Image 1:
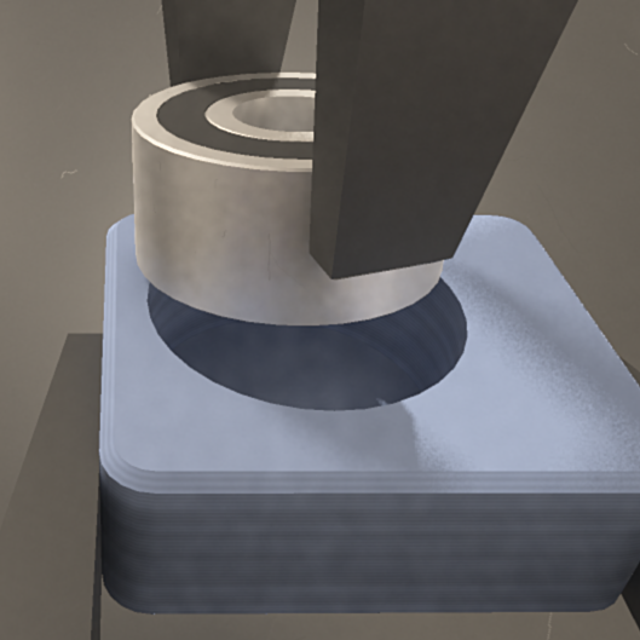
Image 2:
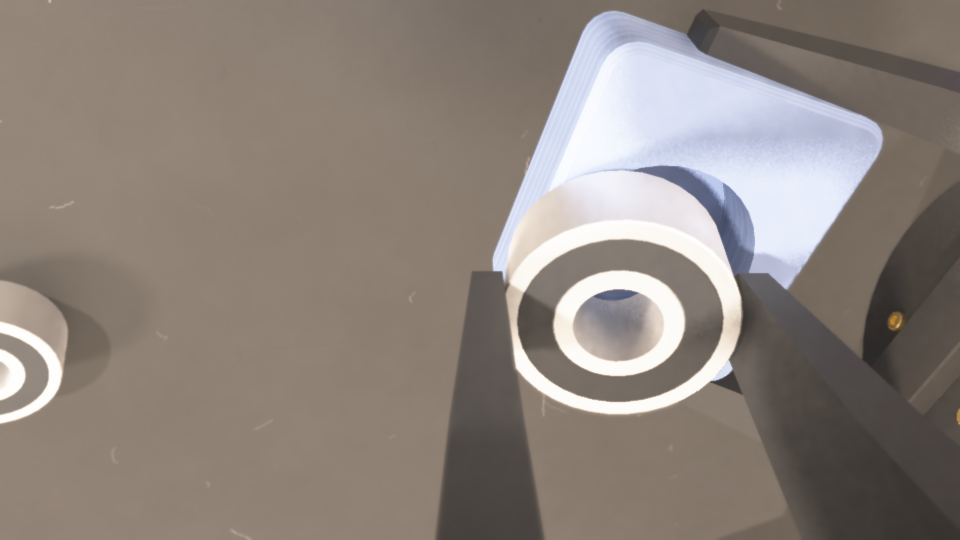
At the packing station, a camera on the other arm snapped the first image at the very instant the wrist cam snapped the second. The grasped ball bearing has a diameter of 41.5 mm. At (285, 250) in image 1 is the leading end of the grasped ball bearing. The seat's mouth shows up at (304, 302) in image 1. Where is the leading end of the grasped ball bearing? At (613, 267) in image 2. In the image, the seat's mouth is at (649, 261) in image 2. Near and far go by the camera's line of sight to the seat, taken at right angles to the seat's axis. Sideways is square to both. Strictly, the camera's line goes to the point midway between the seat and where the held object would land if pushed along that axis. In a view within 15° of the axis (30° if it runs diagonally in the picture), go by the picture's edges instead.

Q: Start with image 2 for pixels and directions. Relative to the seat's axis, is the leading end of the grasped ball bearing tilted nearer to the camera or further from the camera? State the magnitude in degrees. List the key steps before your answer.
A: Leading end at (613, 267)
10 mm back along its center line: (615, 296)
If it were straight, that would be at (623, 296)
The difference has a component of 2.8 px nearer to the camera
At about 4.35 px/mm, that's 2.8 / 4.35 = 0.6 mm
Its rear end leans asin(0.6 / 10) = 3° that way, so its leading end points further from the camera
Answer: further, 3°
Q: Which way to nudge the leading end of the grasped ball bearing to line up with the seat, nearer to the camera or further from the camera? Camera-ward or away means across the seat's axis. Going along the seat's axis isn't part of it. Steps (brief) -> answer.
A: Image 2: leading end at (613, 267), seat at (649, 261)
Image 1: leading end at (285, 250), seat at (304, 302)
Let g be the gap along the axis, d the offset away from image 2's camera, and s the offset to the right in image 2
s ≈ -7.0 mm
In image 2 it looks -1.6 mm out along the axis: 0.58 g + 0.81 d + 0.03 s = -1.6
In image 1 it looks 6.6 mm out along the axis: 0.82 g - 0.49 d - 0.32 s = 6.6
Solving: g = 3.0 mm, d = -3.9 mm
Answer: further
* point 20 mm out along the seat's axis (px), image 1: (326, 166)
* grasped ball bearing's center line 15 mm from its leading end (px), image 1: (292, 145)
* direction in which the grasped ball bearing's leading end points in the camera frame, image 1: [0.02, 0.86, 0.50]
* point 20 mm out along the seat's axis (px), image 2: (675, 321)
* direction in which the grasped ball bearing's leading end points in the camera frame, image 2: [0.11, -0.53, 0.84]
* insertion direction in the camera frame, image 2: [-0.03, -0.54, 0.84]
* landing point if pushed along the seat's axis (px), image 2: (610, 259)
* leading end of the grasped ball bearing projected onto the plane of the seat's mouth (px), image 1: (282, 269)
